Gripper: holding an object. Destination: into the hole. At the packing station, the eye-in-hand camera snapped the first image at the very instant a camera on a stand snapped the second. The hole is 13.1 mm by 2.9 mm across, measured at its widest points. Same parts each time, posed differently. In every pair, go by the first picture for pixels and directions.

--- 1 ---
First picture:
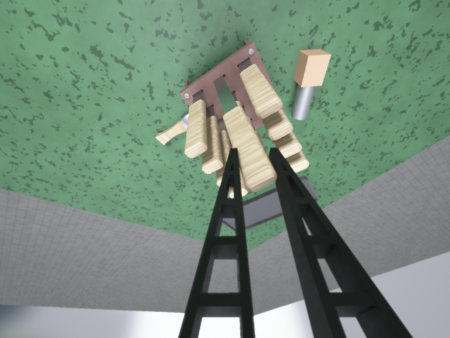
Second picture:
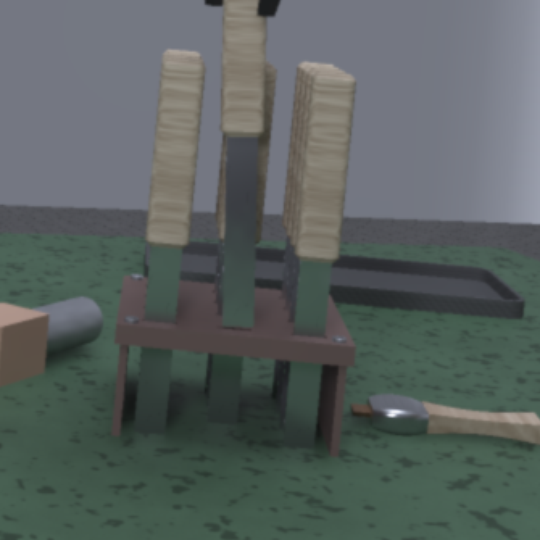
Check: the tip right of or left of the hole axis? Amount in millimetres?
1.6 mm left
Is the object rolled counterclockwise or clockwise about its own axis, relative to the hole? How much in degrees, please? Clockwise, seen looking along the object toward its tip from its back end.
0.7° clockwise
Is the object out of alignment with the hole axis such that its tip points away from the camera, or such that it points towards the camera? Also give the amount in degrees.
2.2° towards
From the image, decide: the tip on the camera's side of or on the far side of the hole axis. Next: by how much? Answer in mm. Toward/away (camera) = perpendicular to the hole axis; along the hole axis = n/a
0.7 mm to the camera's side
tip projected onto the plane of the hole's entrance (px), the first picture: (218, 78)
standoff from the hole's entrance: 1.2 mm

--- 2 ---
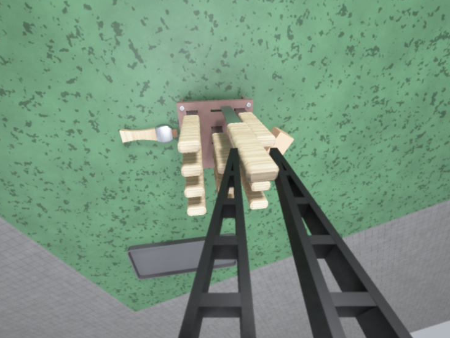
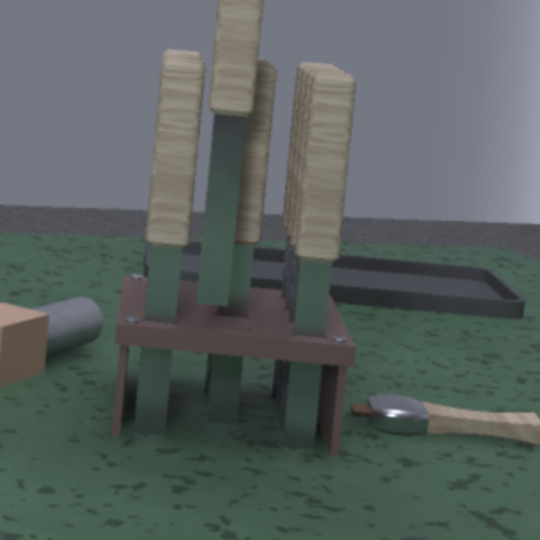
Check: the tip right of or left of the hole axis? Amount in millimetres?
9.2 mm right
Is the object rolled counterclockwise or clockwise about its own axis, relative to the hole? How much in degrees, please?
0.6° counterclockwise
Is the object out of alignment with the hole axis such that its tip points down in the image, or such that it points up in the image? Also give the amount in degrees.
0.0°
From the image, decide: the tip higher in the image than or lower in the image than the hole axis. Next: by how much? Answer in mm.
6.8 mm higher
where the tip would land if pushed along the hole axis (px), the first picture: (223, 104)
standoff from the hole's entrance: 9.6 mm

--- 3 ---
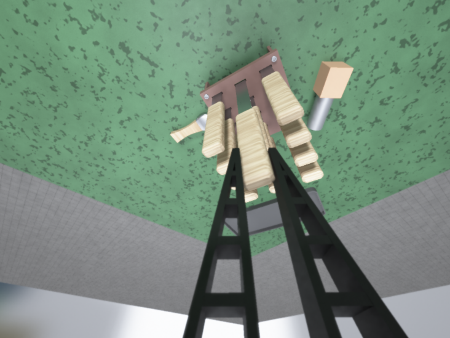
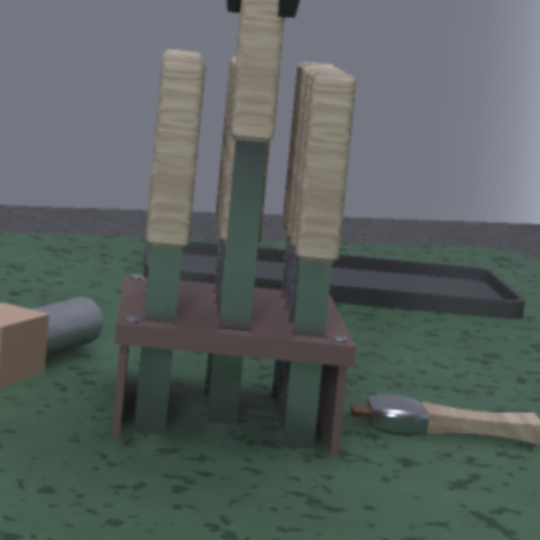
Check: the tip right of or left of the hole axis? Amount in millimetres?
0.1 mm left
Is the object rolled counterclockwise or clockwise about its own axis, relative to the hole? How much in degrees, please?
0.0°
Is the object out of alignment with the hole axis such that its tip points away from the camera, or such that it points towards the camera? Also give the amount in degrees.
0.1° away
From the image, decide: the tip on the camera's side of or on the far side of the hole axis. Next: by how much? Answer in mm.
0.1 mm to the camera's side
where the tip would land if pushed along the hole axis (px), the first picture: (240, 82)
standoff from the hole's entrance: 0.2 mm

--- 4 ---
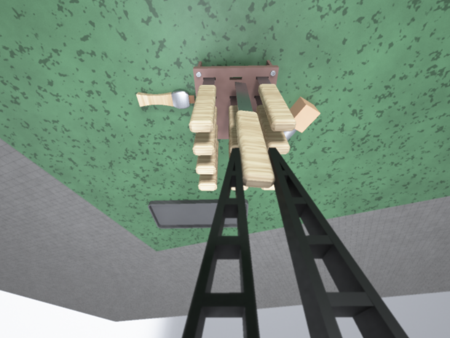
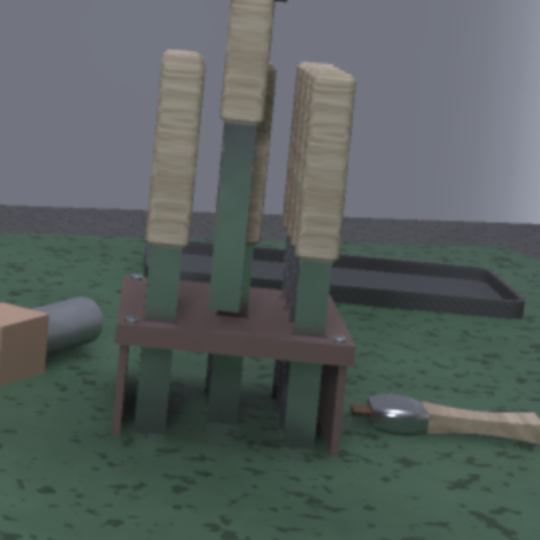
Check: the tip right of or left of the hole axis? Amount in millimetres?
3.9 mm right
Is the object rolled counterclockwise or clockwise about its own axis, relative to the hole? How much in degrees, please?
7.6° clockwise
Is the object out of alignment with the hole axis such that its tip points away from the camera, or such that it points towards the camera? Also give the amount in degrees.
0.0°
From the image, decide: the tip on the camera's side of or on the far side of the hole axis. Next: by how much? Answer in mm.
3.4 mm to the far side
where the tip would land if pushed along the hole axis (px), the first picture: (239, 80)
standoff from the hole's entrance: 5.7 mm

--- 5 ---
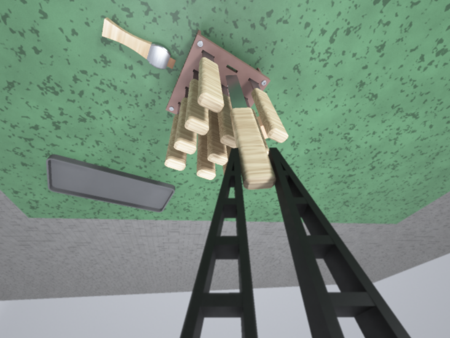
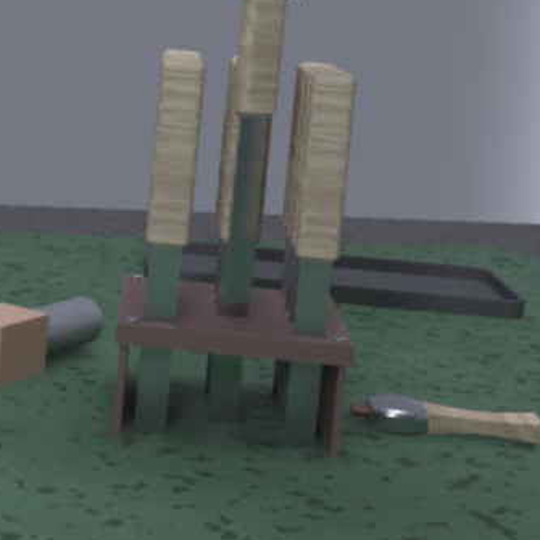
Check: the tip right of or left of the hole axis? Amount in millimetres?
2.7 mm left
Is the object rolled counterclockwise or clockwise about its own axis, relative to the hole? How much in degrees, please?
31.3° counterclockwise
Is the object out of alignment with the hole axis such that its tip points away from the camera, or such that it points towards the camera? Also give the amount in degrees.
0.0°
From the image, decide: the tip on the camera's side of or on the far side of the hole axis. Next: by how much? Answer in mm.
2.4 mm to the far side
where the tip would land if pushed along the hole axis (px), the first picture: (230, 72)
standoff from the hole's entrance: 8.7 mm
